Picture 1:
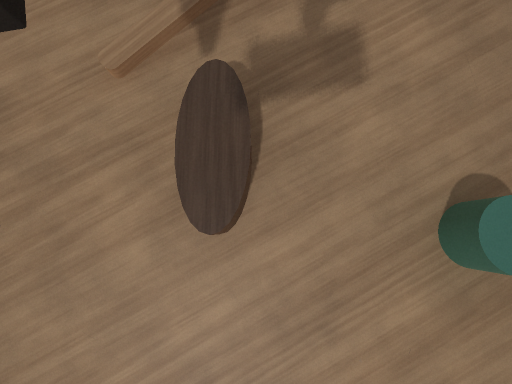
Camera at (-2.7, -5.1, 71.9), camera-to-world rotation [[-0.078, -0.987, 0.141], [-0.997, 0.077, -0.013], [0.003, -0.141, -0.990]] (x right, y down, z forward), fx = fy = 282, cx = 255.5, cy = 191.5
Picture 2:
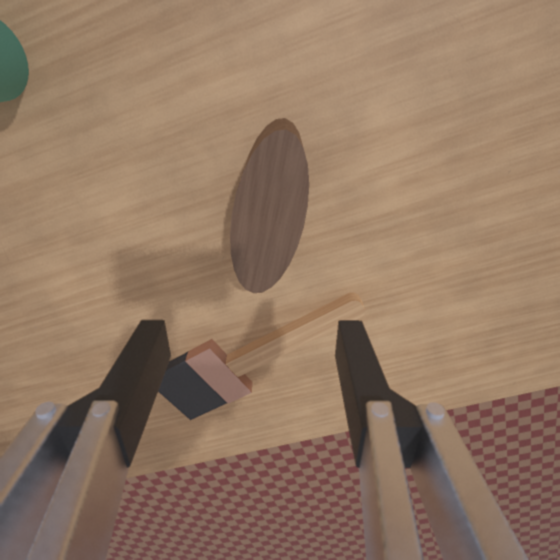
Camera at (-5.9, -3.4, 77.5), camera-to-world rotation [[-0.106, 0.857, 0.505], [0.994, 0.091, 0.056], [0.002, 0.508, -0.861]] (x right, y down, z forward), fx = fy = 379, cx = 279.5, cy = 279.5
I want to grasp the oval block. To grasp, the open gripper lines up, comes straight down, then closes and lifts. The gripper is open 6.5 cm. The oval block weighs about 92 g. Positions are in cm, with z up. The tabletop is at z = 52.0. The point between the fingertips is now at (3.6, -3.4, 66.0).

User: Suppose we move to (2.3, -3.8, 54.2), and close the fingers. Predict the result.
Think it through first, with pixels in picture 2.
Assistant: Open fingertips: (207, 203) and (309, 204)
Their height above the table: 2.2 cm
Way in: clear.
The fingers overlap it by 2.3 cm from their tips.
Width at the pads: 4.5 cm
Once gripped, the pads press on it head-on.
Weight: about 92 g
Center of mass: (268, 208), 0.3 cm horizontally from the middle of where it's gripped
The pads can hold that.
Answer: It's held firmly, and lifts cleanly.

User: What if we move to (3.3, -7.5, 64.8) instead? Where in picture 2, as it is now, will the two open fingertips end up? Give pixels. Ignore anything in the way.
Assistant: (72, 305) and (233, 305)

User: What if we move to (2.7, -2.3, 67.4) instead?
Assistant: (189, 346) and (378, 346)
